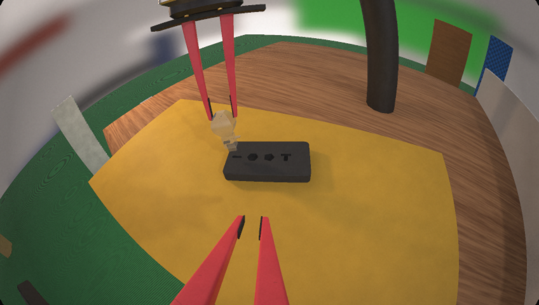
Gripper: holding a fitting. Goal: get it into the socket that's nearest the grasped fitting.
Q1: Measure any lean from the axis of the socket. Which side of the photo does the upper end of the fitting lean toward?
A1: The left.

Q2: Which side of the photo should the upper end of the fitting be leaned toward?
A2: The right.

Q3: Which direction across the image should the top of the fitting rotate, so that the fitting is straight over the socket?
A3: Right

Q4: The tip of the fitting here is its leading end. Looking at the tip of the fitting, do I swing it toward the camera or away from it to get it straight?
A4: Away

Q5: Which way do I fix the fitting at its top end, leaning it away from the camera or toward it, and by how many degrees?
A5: Toward the camera, 12°

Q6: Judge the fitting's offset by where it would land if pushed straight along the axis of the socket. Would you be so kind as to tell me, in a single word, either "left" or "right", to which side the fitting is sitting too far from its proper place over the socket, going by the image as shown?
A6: left

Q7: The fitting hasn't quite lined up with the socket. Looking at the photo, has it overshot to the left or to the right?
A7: It has overshot to the left.

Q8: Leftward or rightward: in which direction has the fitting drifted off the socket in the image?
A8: Leftward
